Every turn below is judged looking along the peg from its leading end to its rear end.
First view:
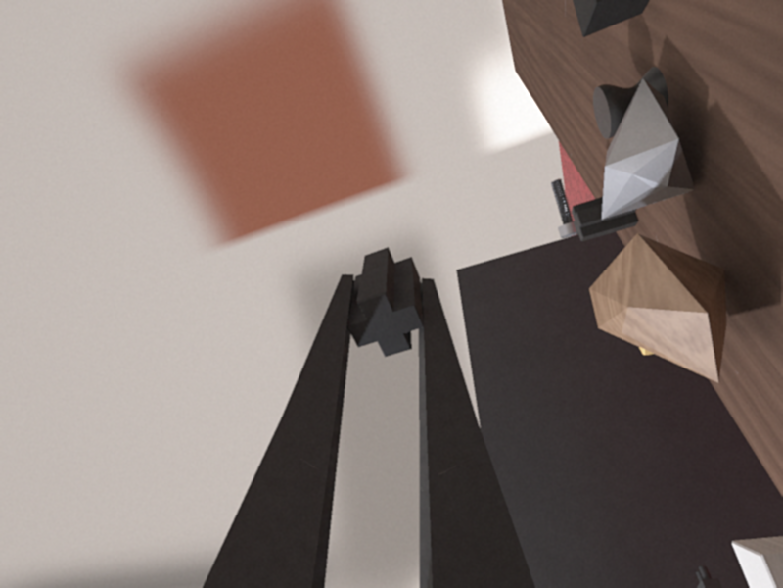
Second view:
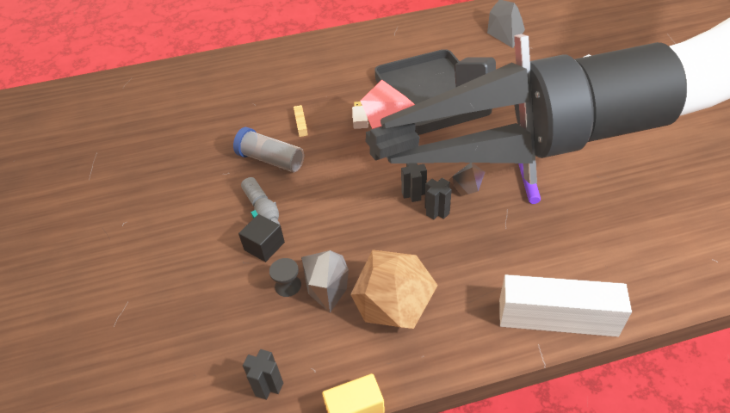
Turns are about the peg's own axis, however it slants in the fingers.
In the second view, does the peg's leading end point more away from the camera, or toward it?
Toward
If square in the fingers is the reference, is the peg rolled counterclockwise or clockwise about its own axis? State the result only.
Clockwise
